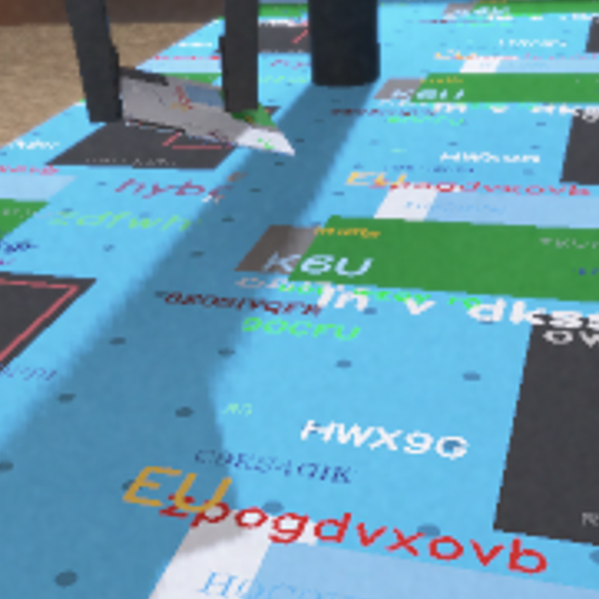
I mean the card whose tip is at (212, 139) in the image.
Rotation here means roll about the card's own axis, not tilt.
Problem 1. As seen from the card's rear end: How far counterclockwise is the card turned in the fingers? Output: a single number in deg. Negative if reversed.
18

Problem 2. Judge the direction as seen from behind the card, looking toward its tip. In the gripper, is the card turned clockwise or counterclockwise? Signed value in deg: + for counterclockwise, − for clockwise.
18
